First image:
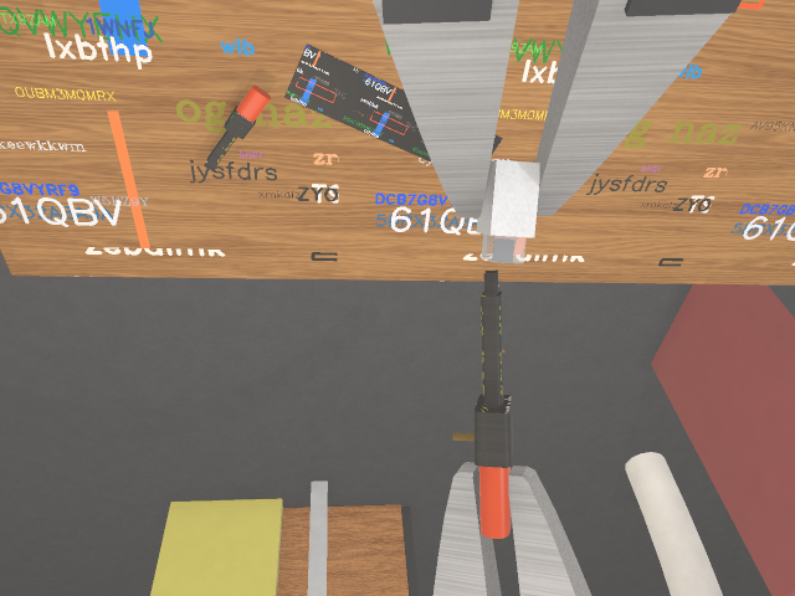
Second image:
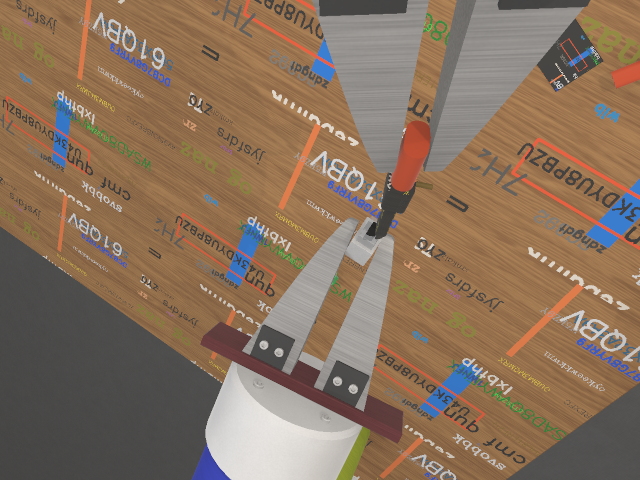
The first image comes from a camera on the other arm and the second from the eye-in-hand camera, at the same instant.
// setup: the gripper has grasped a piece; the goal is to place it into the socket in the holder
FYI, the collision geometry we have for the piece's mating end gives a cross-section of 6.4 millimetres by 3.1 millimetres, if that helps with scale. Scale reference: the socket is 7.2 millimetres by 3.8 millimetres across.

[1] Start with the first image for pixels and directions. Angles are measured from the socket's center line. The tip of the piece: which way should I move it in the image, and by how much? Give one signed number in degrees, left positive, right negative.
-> -6.0°

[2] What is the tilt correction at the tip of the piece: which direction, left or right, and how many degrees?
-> Right, 6.0°

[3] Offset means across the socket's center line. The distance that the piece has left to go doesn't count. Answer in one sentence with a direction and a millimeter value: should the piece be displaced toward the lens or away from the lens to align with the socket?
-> It should be displaced 2 mm away from the lens.

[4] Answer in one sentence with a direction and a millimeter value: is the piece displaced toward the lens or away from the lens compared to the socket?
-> It is displaced 2 mm toward the lens.

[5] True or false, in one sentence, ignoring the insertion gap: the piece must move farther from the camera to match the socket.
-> True, it must move farther from the camera.

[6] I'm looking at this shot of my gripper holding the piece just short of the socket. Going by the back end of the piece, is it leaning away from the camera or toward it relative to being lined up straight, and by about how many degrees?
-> Away from the camera, 1.6°

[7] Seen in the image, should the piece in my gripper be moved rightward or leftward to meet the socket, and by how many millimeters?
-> Rightward, 2 mm

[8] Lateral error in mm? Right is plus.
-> -2 mm

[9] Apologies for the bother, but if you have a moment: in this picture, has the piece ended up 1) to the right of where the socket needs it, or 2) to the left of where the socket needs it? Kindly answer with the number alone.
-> 2
